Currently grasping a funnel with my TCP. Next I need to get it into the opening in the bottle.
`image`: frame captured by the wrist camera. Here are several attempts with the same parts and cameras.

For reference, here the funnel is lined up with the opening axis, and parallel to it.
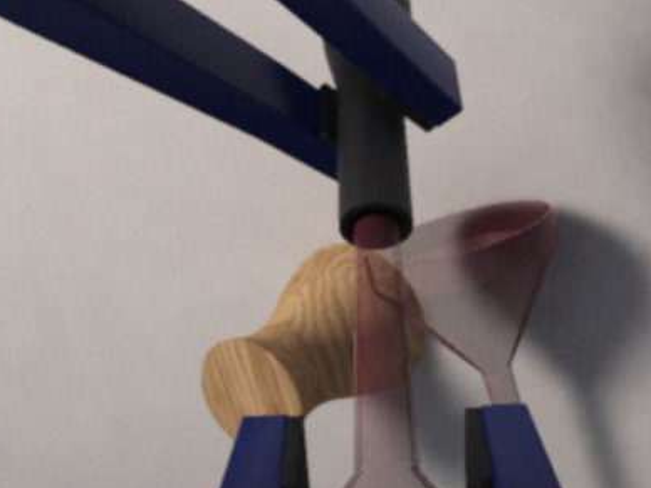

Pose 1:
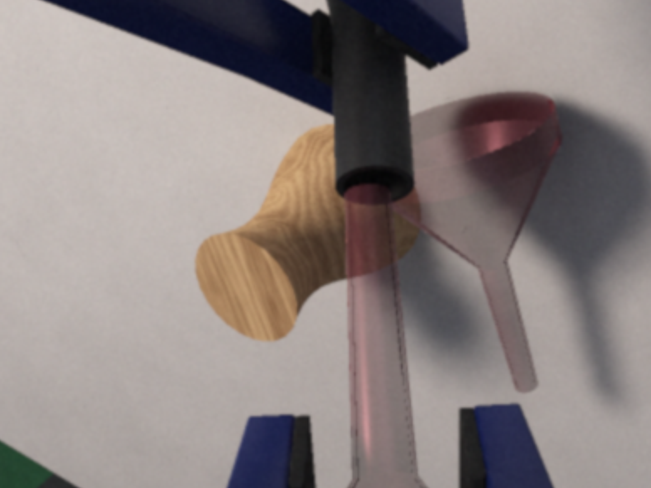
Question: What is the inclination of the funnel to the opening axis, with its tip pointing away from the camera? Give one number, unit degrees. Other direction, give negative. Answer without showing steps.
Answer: -4
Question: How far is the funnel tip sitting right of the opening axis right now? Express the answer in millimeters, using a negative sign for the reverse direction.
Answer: -1
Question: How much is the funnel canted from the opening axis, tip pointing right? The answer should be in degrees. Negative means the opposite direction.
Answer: -1
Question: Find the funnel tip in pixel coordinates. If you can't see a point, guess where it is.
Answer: (367, 194)
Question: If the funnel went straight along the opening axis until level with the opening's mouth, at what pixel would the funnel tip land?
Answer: (367, 187)

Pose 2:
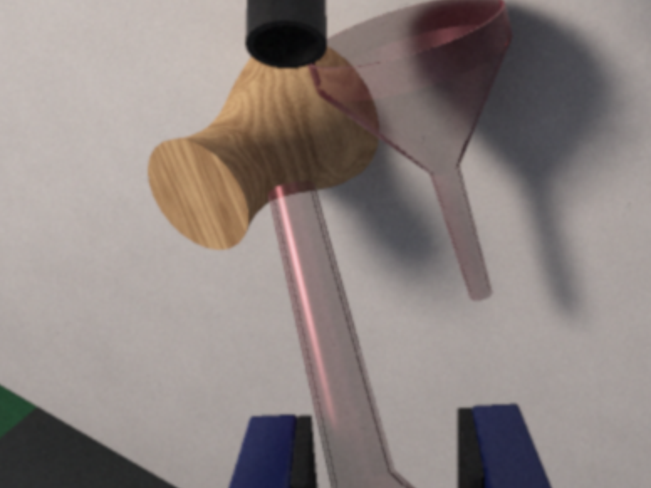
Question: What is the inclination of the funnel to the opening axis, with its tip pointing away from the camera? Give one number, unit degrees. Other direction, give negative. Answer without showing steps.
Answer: -8
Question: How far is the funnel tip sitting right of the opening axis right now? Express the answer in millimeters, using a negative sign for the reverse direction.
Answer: +1
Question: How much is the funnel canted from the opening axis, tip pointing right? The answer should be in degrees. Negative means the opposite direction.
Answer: -13
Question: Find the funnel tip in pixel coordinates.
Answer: (291, 189)
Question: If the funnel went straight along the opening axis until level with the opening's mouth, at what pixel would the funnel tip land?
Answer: (291, 71)

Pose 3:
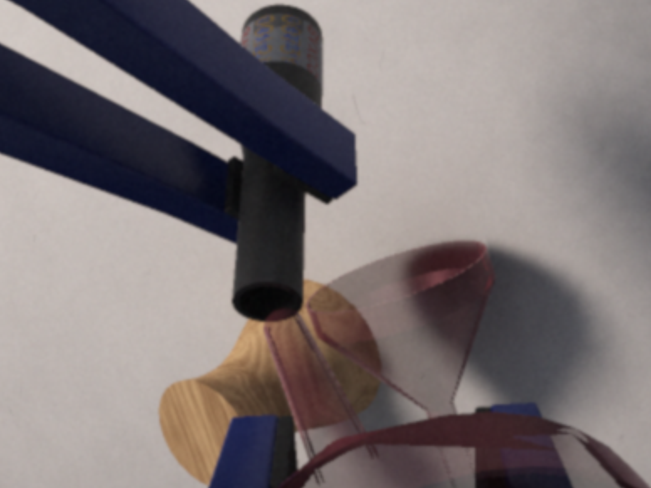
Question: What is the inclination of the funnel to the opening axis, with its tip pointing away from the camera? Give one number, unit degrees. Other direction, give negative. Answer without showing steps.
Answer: +31
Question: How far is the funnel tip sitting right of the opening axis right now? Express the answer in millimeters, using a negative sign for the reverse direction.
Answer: +3
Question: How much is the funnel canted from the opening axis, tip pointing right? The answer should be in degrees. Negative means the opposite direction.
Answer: -12
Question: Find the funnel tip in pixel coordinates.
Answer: (283, 326)
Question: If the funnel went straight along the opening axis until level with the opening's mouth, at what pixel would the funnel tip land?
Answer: (284, 312)

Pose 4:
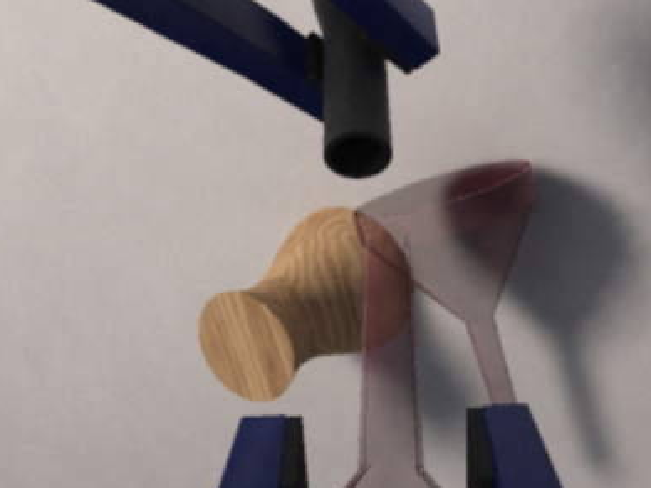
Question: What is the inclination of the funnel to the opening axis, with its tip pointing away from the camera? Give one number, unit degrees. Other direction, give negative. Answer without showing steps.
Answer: +3
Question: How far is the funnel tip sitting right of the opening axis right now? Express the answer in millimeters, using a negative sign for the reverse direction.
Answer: +5
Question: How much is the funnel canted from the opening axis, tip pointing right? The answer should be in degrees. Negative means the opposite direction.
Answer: +2
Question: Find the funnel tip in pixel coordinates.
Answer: (388, 237)
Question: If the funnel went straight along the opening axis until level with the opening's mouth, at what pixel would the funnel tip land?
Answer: (383, 158)

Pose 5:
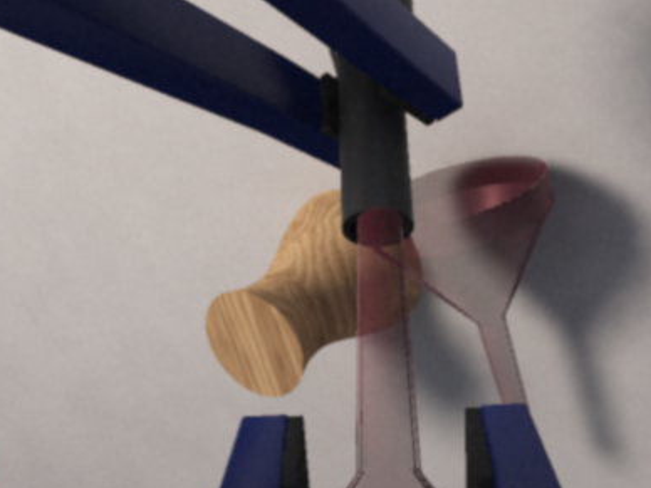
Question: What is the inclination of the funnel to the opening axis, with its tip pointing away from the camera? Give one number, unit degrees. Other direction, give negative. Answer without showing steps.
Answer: +3
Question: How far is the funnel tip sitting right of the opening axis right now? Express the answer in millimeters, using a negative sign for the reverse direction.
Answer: 0
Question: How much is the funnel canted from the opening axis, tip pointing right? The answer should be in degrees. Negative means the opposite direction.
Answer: +1
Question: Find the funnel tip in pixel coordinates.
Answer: (379, 220)
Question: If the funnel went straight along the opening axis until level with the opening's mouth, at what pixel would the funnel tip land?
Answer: (379, 207)

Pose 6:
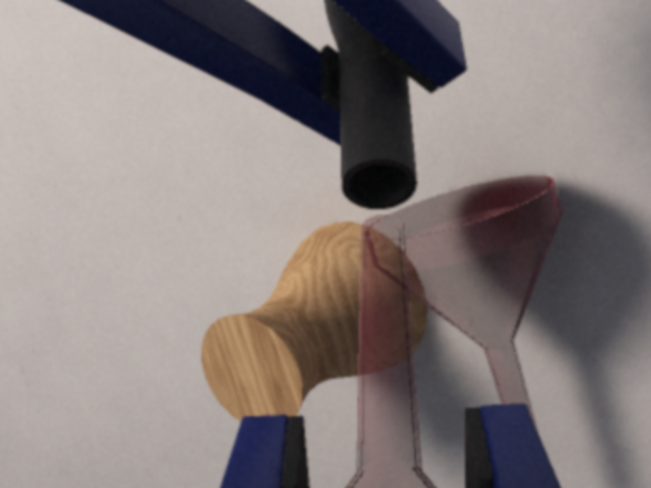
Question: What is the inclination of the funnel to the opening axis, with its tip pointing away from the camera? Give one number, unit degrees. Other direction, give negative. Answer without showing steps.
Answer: 0
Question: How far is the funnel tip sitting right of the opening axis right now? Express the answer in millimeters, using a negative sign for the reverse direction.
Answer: 0
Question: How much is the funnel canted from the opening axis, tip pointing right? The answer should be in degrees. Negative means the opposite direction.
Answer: +1
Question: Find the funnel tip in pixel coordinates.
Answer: (382, 228)
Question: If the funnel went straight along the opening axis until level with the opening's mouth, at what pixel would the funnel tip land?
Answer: (381, 209)
